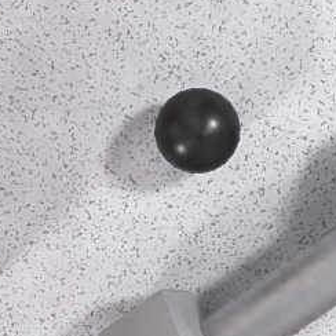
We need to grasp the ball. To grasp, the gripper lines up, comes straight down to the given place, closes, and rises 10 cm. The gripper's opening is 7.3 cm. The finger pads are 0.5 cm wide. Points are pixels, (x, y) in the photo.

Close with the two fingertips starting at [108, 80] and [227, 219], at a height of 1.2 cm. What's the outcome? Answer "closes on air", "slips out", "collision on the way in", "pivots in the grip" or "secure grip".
slips out
